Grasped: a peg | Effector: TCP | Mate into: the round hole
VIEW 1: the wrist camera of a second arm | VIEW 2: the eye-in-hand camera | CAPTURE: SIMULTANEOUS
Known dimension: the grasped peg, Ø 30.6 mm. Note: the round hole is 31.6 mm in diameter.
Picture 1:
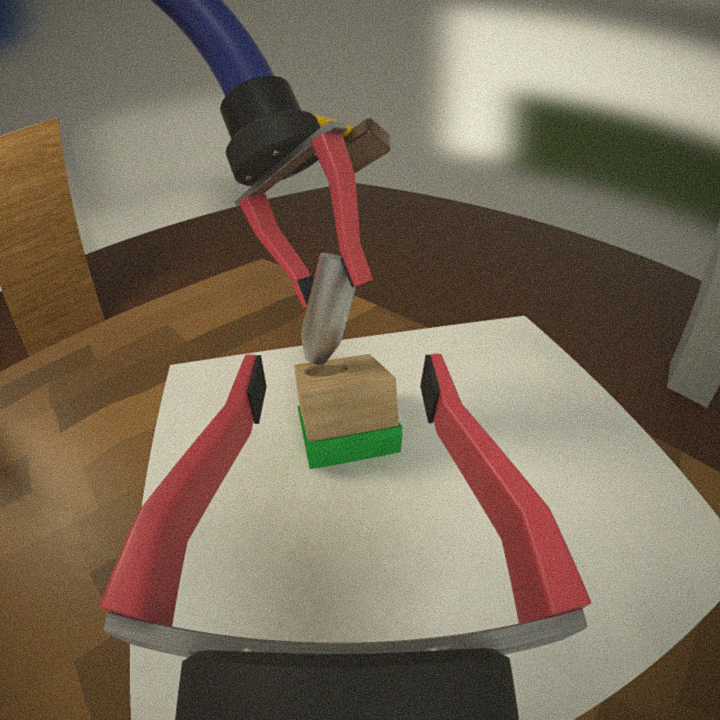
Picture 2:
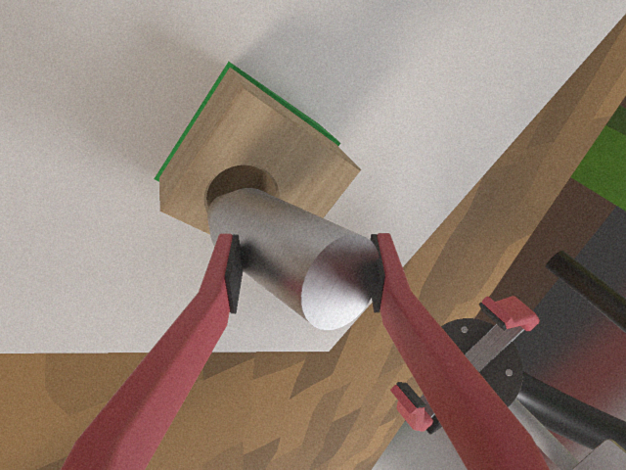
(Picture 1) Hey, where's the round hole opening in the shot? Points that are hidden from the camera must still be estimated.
(326, 369)
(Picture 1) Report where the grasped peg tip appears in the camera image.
(315, 359)
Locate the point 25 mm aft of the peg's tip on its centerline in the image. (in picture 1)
(323, 329)
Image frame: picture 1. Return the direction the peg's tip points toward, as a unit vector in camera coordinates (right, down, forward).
[-0.26, 0.90, 0.35]
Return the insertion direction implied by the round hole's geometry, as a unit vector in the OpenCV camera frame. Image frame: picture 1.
[0.09, 0.96, 0.25]
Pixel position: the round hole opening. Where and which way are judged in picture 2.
(242, 198)
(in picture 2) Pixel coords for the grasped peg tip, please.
(225, 213)
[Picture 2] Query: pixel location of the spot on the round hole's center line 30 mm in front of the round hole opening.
(254, 232)
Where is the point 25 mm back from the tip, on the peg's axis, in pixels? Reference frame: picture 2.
(253, 229)
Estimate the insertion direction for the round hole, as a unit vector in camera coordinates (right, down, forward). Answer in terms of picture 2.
[-0.29, -0.51, 0.81]
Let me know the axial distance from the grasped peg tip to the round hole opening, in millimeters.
7.1
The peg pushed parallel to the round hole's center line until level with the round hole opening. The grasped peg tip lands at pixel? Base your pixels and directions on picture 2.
(223, 205)
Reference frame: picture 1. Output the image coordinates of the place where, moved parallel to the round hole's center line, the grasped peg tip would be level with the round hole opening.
(316, 368)
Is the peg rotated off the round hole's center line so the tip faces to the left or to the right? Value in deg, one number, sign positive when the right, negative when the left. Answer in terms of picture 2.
-21
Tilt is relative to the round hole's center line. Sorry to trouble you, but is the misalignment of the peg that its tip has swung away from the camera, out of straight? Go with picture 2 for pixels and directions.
Yes
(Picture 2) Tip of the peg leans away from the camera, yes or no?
Yes
